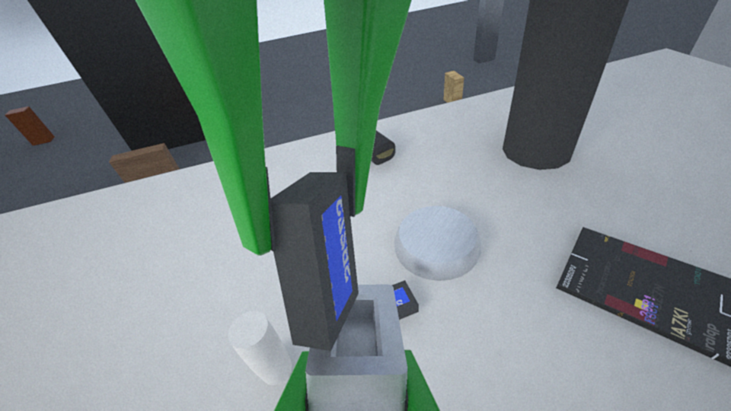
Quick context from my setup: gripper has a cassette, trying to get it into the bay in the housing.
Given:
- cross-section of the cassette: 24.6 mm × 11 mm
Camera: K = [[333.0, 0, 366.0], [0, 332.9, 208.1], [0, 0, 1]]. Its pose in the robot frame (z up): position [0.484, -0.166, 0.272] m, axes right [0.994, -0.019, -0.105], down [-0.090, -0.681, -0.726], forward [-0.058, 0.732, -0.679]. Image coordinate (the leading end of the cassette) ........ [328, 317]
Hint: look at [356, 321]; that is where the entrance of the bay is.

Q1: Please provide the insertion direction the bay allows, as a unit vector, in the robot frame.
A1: [-0.12, -0.37, -0.92]

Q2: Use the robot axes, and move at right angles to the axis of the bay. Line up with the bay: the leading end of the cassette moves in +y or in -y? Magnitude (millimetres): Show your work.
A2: Move right ≈ 8.3 mm, along [0.99, 0.05, -0.14]
Move away from the camera ≈ 3.0 mm, along [-0.10, 0.93, -0.36]
y: 8.3 × 0.05 + 3.0 × 0.93 = 3.2 mm
=> 3.2 mm +y

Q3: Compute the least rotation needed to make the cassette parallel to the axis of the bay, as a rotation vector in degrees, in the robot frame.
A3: [-1, 5, -2]

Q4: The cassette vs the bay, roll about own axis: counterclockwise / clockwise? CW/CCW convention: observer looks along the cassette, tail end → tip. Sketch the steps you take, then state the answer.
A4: Across its tip, its midline runs from [311, 315] to [346, 319]
Matched to the bay, that would run from [310, 318] to [347, 315]
So it's rolled about 17° clockwise
=> clockwise

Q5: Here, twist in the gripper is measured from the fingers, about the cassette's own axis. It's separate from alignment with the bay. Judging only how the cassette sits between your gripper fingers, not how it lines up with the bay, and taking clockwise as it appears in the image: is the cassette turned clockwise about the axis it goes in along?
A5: No

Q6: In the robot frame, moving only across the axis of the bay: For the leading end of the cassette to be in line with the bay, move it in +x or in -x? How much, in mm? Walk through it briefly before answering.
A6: Move right ≈ 8.3 mm, along [0.99, 0.05, -0.14]
Move away from the camera ≈ 3.0 mm, along [-0.10, 0.93, -0.36]
x: 8.3 × 0.99 + 3.0 × -0.1 = 7.9 mm
=> 7.9 mm +x

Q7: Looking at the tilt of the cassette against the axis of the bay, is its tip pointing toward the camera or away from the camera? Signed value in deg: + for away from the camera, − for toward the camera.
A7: 0

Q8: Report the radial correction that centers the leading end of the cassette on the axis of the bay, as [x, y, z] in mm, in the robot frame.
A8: [7.9, 3.2, -2.3]

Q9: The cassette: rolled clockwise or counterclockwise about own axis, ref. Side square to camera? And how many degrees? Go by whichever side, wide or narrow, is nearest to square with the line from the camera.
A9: 27° clockwise

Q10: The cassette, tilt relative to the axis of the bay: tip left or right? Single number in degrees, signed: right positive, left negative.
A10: 5

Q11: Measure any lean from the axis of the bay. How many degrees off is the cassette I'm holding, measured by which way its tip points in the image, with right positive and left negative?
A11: 5°

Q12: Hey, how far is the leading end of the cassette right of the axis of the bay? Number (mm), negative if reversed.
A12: -8.3

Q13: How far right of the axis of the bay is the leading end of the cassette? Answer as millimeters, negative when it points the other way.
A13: -8.3

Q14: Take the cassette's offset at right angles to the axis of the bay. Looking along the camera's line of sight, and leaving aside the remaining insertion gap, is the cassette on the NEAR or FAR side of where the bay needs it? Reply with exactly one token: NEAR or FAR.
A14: NEAR

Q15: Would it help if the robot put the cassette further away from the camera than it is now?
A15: Yes
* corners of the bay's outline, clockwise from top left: [339, 297], [373, 296], [377, 352], [335, 353]
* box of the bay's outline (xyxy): [335, 296, 377, 353]
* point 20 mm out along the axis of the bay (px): [356, 265]
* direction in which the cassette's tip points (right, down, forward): [0.08, 0.93, 0.37]
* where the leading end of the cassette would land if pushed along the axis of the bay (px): [329, 329]
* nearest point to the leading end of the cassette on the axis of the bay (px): [356, 309]
